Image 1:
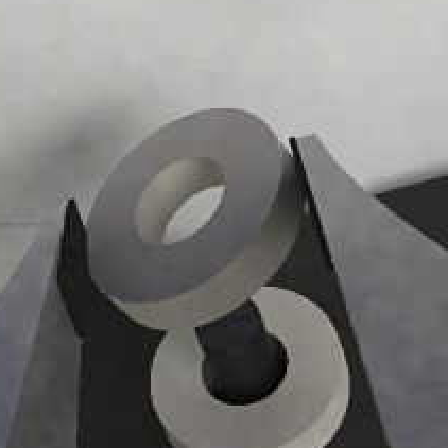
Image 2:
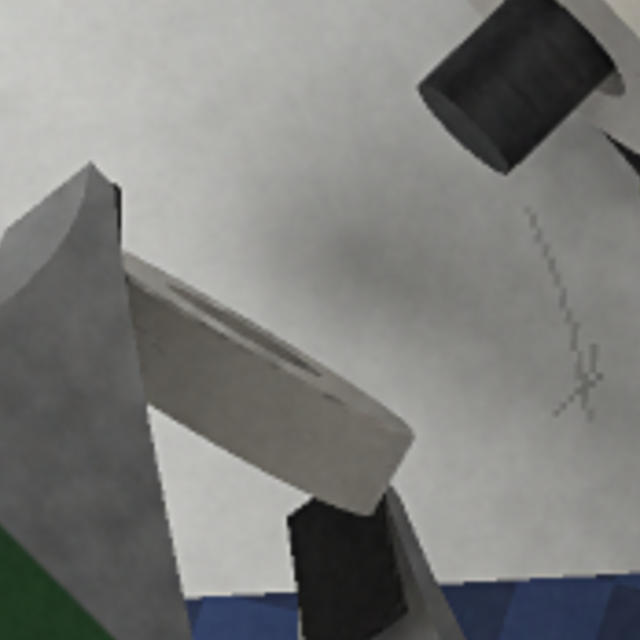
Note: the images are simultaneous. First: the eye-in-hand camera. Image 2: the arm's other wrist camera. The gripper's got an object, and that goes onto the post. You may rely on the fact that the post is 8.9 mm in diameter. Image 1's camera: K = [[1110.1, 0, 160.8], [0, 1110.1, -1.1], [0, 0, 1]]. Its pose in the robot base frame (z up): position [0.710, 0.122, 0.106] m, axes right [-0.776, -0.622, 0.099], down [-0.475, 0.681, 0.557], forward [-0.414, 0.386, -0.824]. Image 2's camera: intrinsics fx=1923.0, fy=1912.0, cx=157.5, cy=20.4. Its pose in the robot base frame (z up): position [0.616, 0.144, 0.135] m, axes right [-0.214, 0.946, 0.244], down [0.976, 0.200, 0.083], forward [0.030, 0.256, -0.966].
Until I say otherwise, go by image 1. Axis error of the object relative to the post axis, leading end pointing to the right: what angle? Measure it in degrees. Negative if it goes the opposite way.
17
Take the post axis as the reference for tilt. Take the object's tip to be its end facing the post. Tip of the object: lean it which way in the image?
Left
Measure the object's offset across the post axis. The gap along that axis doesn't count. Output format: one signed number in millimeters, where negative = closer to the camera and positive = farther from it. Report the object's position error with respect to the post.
-4
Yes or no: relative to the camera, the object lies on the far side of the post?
No
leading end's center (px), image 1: (205, 228)
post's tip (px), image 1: (227, 321)
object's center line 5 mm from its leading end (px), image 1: (183, 204)
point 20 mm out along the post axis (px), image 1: (187, 218)
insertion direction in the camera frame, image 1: [0.27, 0.78, 0.56]
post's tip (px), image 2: (462, 129)
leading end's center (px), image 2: (242, 329)
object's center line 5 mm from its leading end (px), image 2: (205, 394)
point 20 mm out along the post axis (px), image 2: (258, 328)
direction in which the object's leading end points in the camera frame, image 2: [0.50, -0.86, 0.05]
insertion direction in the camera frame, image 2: [0.72, -0.68, 0.12]
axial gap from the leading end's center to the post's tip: 21 mm
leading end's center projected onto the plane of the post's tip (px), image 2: (463, 114)
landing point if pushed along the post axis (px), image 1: (246, 338)
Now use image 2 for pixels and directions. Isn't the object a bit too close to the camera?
Yes
